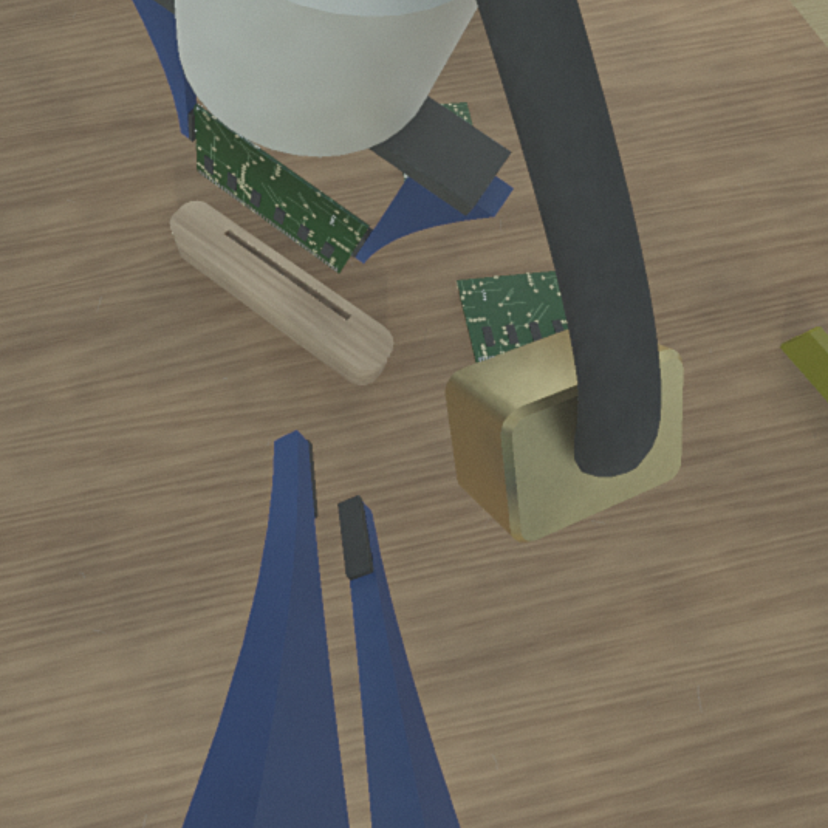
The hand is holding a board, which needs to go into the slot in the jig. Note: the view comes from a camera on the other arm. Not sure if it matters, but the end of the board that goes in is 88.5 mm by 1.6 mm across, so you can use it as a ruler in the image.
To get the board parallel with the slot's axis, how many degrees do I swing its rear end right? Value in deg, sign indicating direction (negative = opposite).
-8

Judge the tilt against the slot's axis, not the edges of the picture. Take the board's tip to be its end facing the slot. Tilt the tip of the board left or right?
Right

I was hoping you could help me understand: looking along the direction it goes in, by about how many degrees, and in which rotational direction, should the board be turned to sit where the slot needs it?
3° clockwise

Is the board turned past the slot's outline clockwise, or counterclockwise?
counterclockwise

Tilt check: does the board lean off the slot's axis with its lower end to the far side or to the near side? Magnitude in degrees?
far side, 7 deg

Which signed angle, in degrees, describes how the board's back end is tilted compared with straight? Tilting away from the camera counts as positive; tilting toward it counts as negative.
-7°

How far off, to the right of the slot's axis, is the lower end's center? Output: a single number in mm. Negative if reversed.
-7.6

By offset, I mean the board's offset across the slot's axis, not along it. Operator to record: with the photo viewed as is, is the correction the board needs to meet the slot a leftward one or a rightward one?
Rightward

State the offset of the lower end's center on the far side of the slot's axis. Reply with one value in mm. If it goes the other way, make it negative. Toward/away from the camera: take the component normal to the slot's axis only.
3.2

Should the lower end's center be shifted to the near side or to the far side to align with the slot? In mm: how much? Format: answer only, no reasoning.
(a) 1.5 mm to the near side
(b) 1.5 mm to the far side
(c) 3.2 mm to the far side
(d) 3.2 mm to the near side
d

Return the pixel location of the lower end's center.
(268, 221)

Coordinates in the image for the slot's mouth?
(285, 272)

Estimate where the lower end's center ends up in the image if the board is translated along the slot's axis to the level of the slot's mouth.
(272, 268)
